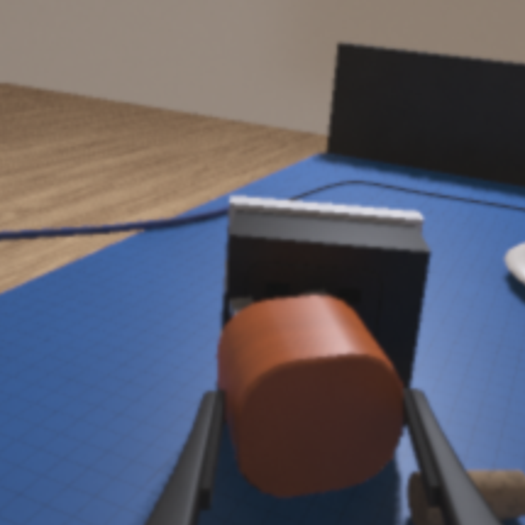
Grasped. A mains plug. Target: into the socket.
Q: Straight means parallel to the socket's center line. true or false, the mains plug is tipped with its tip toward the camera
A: true
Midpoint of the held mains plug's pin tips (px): [277, 329]
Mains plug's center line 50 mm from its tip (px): [322, 427]
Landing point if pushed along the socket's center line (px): [277, 319]
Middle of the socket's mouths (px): [310, 321]
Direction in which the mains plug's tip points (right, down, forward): [-0.23, -0.28, 0.93]
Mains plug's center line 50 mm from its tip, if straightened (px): [274, 426]

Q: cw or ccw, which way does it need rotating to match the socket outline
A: cw

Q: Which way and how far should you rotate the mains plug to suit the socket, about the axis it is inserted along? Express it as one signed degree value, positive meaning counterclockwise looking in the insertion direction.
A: -5°
